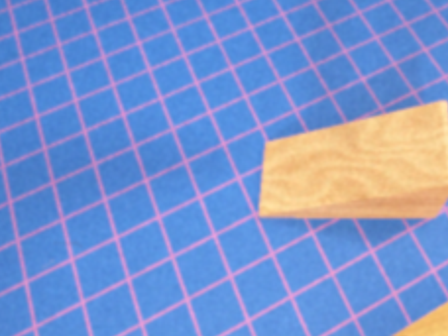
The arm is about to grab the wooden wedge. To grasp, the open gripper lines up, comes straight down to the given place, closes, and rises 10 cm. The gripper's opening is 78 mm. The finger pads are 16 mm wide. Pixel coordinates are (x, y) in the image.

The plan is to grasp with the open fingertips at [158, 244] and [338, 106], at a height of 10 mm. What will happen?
A finger catches its edge, and pushes it aside.
